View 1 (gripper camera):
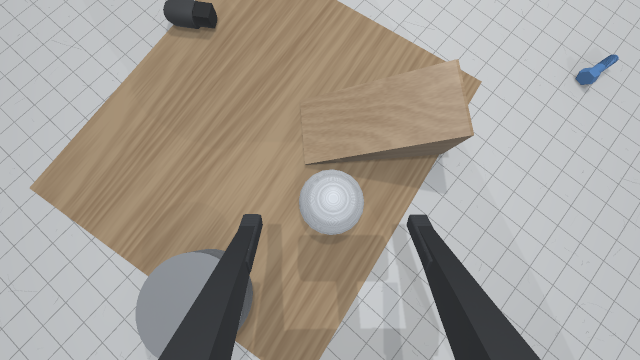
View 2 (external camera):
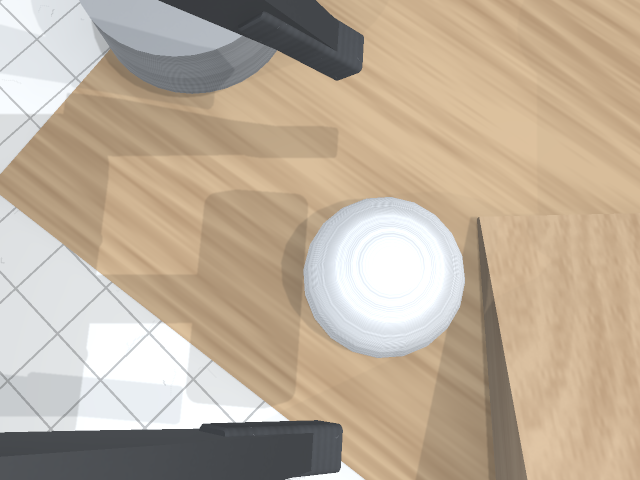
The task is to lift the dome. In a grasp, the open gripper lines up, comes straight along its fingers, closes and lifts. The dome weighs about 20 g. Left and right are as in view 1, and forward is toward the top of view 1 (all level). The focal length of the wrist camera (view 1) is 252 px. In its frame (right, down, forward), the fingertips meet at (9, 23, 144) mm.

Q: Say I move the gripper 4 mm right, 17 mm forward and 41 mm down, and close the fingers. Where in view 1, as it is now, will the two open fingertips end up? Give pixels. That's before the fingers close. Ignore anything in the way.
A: (281, 197) and (392, 197)

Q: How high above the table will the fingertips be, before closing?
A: 11 mm

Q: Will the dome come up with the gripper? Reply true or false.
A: true

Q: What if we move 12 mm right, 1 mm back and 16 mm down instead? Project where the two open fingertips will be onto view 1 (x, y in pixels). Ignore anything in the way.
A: (287, 222) and (418, 223)

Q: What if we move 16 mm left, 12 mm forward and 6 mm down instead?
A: (238, 199) and (375, 199)
